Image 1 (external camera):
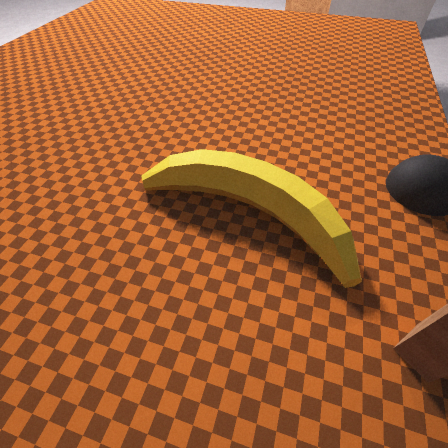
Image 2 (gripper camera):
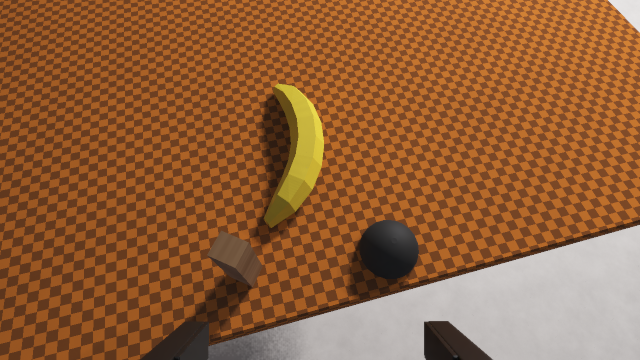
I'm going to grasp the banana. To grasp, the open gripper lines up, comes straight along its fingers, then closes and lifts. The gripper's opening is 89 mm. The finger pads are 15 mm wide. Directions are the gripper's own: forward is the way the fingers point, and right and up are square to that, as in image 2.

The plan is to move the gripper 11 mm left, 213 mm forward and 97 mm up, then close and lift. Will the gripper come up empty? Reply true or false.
false
